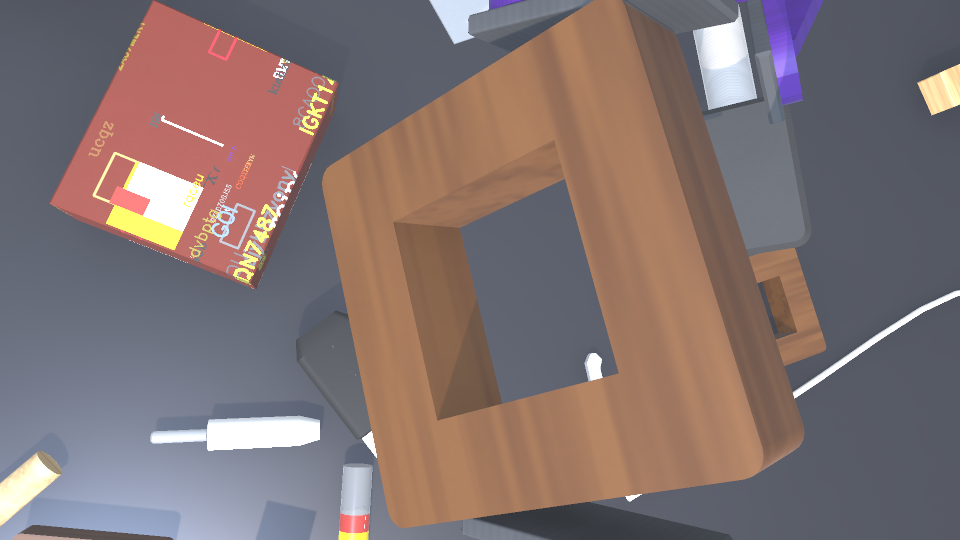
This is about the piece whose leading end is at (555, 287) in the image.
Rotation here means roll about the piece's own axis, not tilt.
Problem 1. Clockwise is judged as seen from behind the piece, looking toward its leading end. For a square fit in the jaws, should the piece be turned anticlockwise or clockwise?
Clockwise

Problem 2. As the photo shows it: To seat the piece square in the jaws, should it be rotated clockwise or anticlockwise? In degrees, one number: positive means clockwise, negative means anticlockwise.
18

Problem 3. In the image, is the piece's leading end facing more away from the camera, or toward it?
Away
